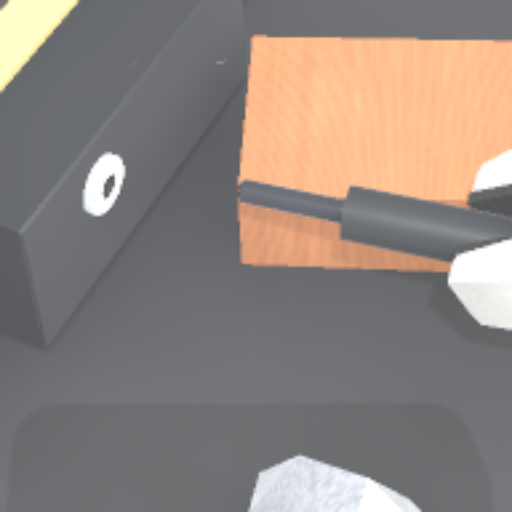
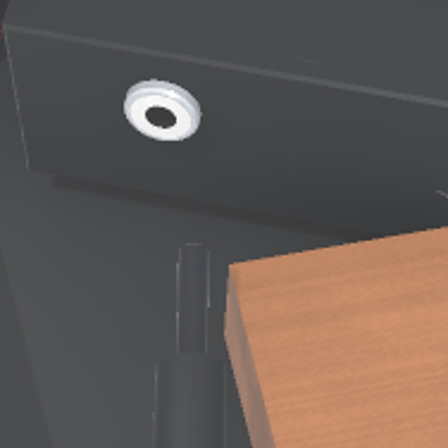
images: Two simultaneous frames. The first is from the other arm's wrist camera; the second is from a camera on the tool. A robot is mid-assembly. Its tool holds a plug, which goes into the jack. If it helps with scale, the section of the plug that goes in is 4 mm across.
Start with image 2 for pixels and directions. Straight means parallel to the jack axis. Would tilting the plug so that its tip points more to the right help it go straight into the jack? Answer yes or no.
yes
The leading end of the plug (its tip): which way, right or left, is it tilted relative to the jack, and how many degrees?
Left, 10.7°
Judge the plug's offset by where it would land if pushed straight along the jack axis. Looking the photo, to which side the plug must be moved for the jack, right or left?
Left
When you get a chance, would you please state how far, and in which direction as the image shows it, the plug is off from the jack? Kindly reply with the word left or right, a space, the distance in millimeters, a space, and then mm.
right 8.7 mm
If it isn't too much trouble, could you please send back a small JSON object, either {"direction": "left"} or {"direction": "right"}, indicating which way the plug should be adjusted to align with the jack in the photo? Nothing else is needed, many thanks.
{"direction": "left"}
